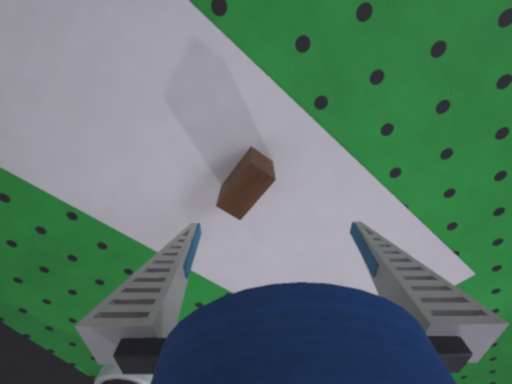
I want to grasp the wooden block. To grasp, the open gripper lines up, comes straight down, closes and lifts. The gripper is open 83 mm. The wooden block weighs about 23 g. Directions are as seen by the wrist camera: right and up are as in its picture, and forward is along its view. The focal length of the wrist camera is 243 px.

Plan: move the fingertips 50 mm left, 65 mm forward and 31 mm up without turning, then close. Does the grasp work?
No
